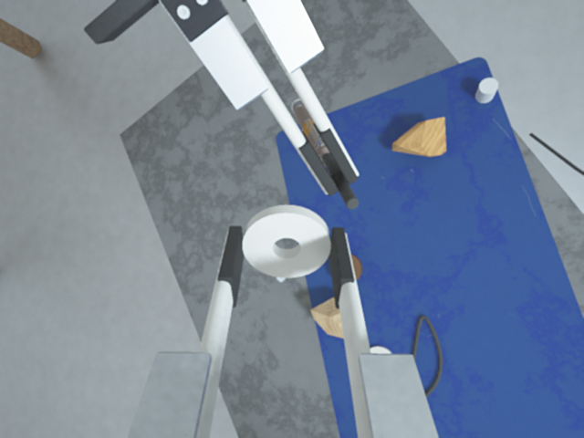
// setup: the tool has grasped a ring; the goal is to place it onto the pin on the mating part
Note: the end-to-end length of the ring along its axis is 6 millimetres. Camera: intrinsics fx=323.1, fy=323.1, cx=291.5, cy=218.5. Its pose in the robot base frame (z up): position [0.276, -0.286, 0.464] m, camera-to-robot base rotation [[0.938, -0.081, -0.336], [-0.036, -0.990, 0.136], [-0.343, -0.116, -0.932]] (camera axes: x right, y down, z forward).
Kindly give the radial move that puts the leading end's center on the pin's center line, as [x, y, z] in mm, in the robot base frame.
[32.4, 10.4, -7.5]

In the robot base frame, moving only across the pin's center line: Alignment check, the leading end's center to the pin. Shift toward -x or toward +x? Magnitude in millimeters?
32.4 mm +x

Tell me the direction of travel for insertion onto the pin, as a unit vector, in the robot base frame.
[-0.37, 0.71, -0.60]

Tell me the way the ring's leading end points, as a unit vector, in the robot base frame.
[-0.22, 0.72, -0.66]
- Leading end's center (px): (286,239)
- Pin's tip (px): (352,204)
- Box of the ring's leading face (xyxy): [244, 204, 329, 268]
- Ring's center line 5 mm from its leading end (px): (286,246)
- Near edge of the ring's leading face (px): (271,206)
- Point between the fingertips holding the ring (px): (286,240)
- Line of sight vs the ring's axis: 42 degrees
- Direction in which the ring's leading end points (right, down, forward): [0.00, -0.62, 0.79]
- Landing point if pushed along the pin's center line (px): (284,229)
